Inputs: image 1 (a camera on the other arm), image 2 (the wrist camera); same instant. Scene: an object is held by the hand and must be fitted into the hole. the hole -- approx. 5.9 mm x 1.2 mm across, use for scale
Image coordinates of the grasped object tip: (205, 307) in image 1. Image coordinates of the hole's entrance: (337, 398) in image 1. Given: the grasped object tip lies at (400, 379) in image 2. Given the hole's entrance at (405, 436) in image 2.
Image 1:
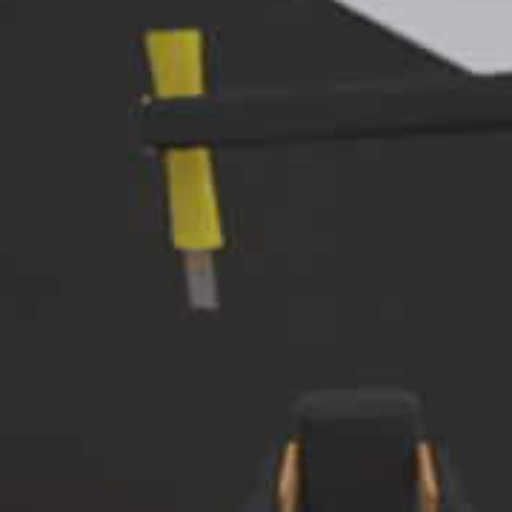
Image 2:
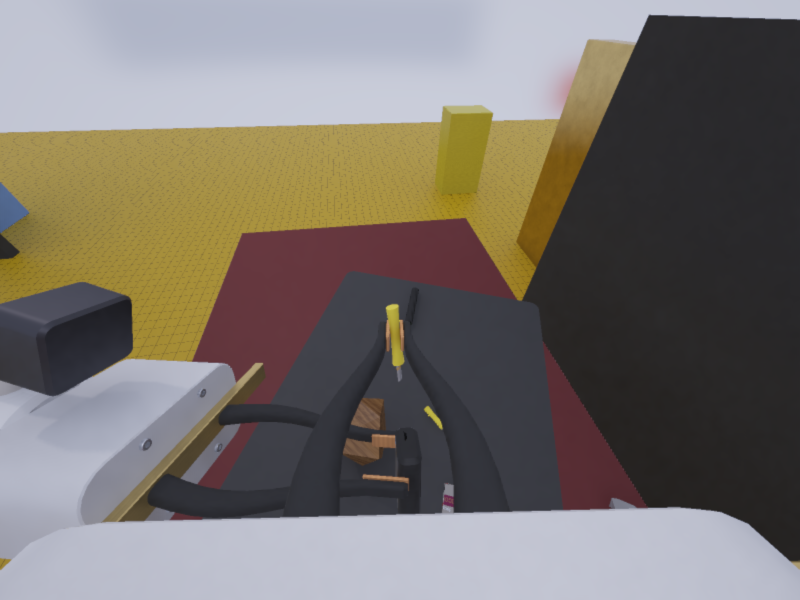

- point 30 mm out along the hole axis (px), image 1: (335, 219)
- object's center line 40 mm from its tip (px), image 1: (172, 34)
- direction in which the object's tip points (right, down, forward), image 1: [0.04, 0.91, 0.41]
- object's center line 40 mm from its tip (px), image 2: (392, 307)
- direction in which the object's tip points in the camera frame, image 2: [0.10, 0.94, 0.31]
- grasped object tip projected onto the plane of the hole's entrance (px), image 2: (400, 405)
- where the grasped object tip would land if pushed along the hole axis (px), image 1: (211, 405)

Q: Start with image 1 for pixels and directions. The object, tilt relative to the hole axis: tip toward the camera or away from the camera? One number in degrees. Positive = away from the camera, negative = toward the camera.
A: 5

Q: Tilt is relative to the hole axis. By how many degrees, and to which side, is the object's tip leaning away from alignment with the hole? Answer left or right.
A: 3 degrees, right

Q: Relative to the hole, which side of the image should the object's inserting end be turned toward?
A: Left

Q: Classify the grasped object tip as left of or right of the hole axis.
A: left

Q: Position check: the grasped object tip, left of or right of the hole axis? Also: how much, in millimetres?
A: left, 21.1 mm

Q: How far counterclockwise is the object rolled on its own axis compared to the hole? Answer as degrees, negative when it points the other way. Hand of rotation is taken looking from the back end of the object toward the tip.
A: -28

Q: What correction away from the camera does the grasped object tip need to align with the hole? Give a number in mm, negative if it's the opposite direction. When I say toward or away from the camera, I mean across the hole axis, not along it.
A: 1.9

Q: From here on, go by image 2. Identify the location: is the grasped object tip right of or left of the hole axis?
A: left

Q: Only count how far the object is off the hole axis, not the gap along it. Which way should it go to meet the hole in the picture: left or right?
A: Right
